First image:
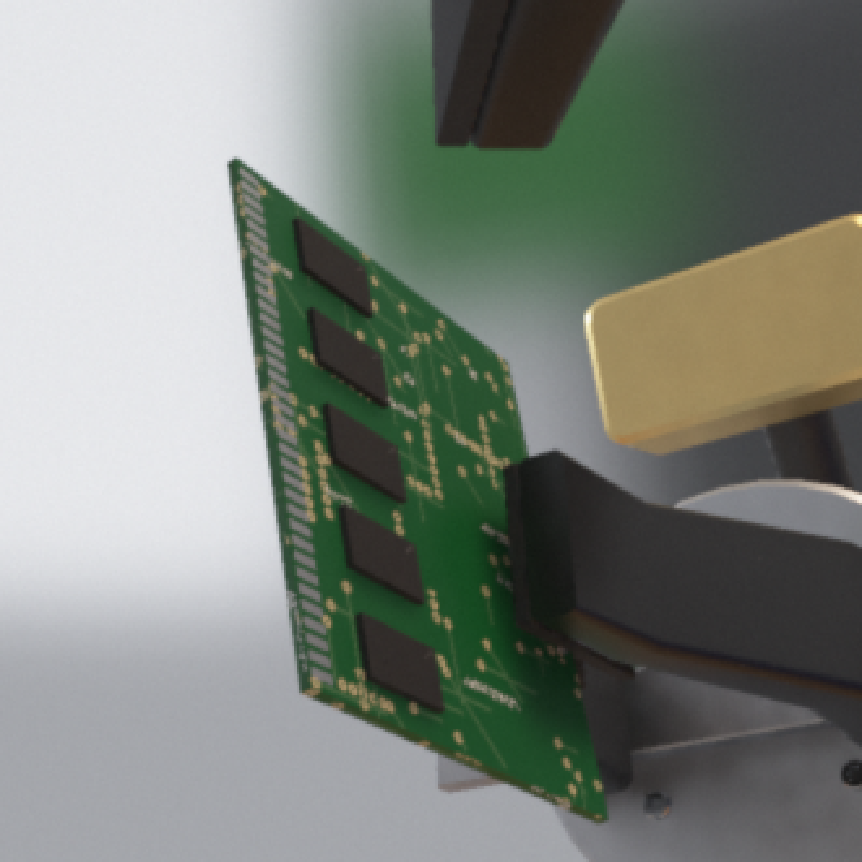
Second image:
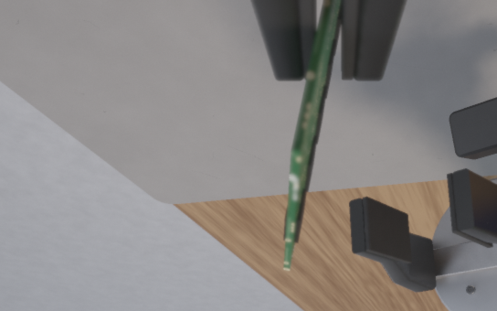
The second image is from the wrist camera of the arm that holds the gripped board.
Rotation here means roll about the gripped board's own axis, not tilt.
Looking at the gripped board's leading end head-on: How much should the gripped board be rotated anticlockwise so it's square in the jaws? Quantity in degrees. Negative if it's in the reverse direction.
-10

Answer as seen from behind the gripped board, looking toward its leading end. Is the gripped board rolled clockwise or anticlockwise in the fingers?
clockwise

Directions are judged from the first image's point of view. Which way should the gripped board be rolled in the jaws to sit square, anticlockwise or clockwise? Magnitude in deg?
10° clockwise

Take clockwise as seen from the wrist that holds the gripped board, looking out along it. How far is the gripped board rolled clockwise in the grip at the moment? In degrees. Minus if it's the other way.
10

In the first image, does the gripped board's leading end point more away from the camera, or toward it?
toward
